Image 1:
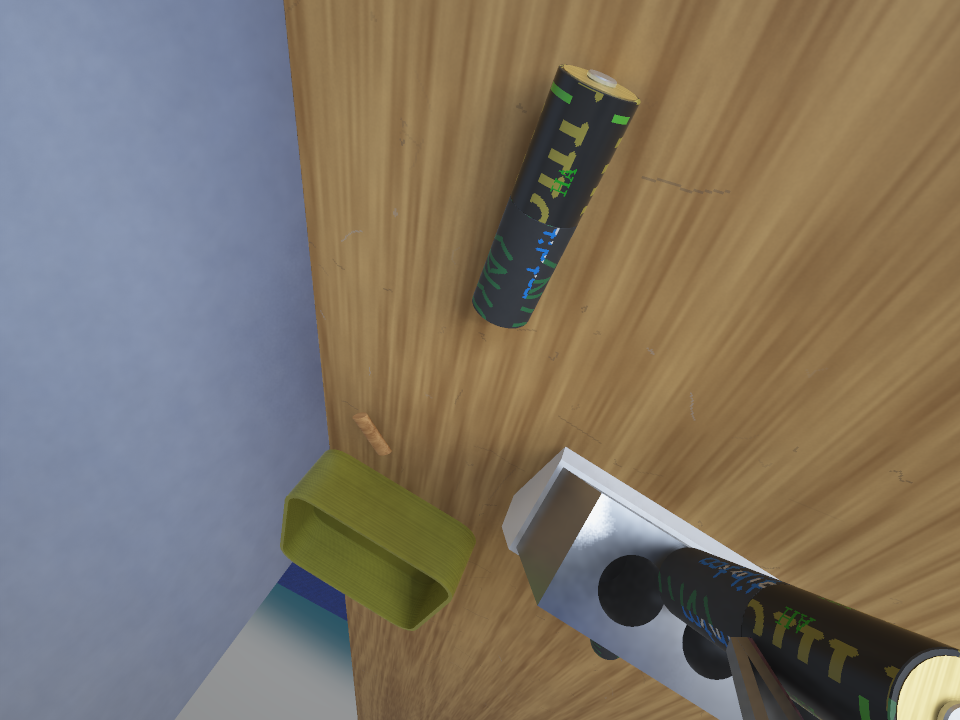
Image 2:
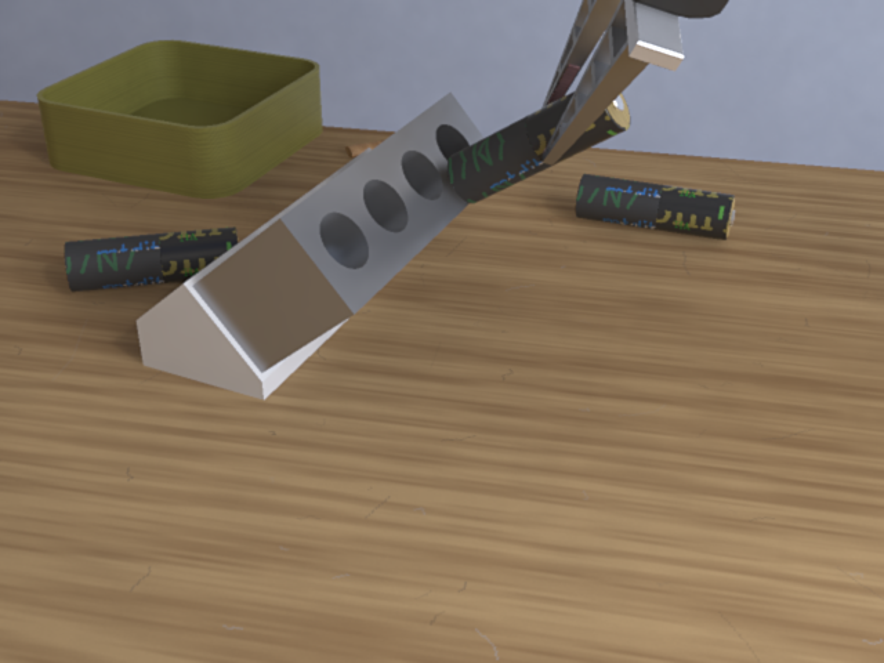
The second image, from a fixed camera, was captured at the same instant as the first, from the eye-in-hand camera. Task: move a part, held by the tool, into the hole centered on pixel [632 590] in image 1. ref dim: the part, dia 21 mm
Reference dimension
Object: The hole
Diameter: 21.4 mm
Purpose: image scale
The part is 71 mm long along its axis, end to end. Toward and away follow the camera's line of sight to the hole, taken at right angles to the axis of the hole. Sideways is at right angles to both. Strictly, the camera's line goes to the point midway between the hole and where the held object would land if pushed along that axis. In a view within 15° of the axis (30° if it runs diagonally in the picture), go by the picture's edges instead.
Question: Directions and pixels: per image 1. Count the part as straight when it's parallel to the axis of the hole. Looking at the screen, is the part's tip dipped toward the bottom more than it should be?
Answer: Yes
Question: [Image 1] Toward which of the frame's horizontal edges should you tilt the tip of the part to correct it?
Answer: Toward the top edge
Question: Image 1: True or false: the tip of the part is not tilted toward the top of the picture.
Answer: True
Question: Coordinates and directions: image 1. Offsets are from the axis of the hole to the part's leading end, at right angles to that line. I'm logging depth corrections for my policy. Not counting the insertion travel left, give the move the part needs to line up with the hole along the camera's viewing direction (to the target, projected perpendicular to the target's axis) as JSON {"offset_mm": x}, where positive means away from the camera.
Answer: {"offset_mm": -10.5}
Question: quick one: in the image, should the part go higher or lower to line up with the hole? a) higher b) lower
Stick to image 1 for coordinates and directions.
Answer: b
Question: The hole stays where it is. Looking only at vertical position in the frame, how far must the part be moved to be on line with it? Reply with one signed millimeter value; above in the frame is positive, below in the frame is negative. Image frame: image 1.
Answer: -13.8 mm
